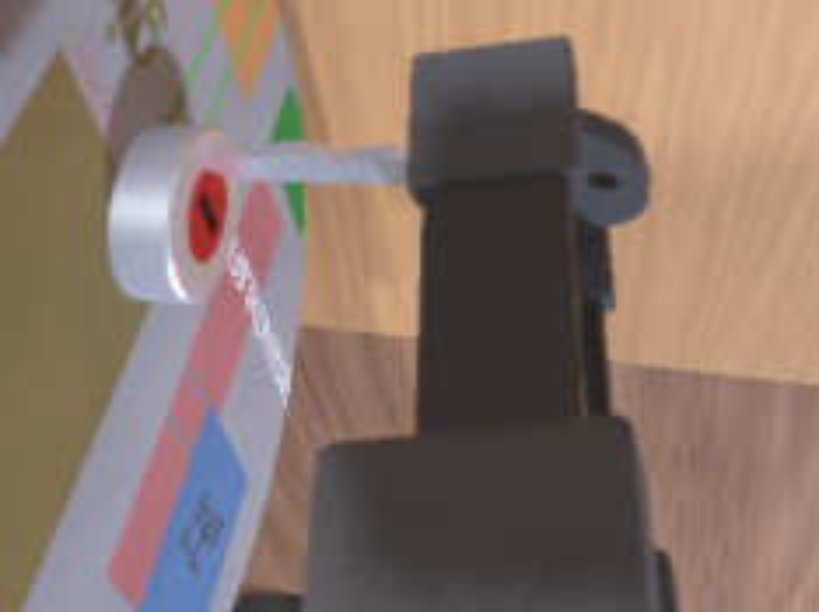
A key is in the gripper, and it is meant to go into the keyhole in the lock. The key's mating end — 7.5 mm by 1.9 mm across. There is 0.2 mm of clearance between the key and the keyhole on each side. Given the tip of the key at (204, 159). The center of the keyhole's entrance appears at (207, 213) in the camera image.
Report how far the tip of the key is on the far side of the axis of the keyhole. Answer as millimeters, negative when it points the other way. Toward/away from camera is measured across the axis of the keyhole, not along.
-8
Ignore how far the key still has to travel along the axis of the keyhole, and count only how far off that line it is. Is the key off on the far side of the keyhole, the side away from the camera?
No
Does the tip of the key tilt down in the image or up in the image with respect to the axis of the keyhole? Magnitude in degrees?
Down, 1°
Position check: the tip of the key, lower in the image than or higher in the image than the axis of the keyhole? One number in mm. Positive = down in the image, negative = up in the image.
-7
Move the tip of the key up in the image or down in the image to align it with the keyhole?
Down
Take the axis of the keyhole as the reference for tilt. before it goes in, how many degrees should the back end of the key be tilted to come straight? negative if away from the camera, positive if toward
-9°
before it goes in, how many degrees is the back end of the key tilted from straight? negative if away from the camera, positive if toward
+9°
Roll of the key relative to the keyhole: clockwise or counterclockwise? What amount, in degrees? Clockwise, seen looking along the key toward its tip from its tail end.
Unclear from this view: somewhere between 8° clockwise and 21° counterclockwise. A closer look or another angle would help.
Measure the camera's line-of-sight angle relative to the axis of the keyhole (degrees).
68°
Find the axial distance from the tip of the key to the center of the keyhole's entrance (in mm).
2 mm
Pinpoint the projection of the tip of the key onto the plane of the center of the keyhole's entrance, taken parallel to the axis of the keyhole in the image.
(191, 158)
